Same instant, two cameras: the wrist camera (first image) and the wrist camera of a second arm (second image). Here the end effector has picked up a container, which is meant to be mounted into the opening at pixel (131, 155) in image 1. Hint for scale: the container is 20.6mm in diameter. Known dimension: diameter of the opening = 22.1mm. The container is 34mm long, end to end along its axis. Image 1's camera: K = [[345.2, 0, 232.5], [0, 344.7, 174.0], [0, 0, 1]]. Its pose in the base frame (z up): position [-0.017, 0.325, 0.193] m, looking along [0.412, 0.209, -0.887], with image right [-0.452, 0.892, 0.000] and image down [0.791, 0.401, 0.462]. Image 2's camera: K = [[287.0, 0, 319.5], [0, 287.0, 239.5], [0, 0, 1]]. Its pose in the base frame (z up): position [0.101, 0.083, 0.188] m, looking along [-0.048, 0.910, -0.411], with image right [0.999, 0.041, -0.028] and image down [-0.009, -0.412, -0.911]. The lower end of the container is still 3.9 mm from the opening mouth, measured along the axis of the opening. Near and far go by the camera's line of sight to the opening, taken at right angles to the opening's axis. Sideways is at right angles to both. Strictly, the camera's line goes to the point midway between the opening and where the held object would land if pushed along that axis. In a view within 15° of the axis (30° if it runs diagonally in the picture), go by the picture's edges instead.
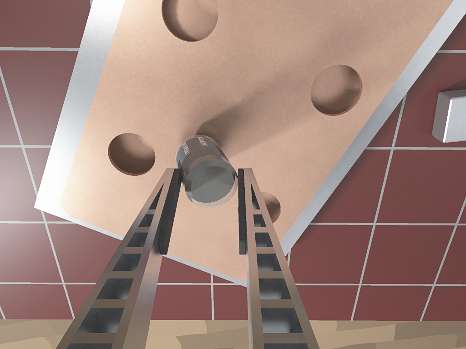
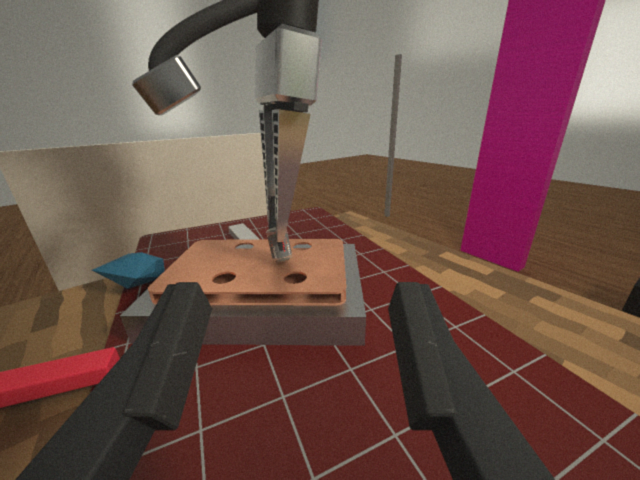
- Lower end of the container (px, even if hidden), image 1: (197, 155)
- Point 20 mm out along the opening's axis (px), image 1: (119, 174)
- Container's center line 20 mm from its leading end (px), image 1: (206, 172)
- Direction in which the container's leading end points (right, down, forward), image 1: [-0.26, -0.40, 0.88]
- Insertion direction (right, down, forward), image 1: [0.00, -0.46, 0.89]
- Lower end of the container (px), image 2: (282, 260)
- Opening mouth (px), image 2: (295, 277)
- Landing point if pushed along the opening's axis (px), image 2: (283, 263)
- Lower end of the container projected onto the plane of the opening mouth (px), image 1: (198, 151)
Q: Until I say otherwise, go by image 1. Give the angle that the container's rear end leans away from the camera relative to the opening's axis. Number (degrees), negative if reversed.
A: -9
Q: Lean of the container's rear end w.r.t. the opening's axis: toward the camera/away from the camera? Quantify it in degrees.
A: Toward, 9 degrees
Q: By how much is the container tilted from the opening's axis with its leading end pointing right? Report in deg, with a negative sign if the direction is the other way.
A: -12
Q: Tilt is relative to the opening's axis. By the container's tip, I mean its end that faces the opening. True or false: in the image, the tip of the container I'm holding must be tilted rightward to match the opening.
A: True
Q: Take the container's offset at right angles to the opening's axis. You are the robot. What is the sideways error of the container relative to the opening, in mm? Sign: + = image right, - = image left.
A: +27.4 mm
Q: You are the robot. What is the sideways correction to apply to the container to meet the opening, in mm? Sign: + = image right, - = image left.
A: -27.4 mm
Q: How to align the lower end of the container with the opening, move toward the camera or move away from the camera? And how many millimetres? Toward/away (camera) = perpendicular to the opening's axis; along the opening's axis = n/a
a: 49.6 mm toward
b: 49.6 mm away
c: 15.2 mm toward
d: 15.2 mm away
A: d
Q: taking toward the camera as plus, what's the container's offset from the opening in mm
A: +15.2 mm
